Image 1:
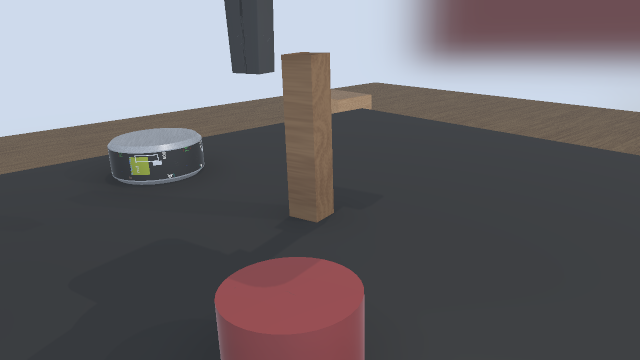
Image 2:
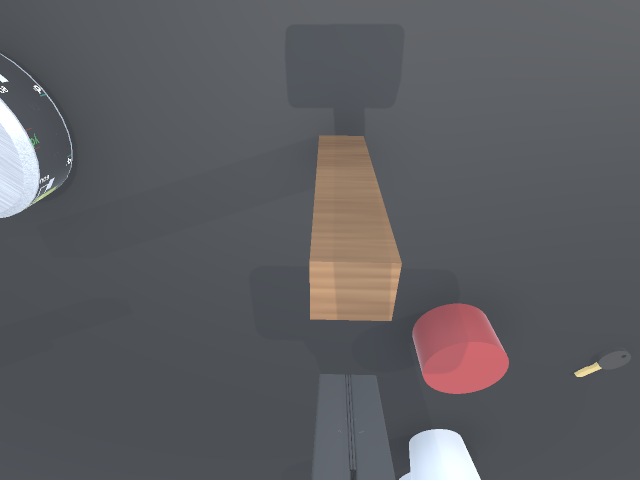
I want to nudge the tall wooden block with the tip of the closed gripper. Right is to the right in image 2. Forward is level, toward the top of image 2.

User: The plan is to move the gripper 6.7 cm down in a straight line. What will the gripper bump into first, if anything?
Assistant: Nothing
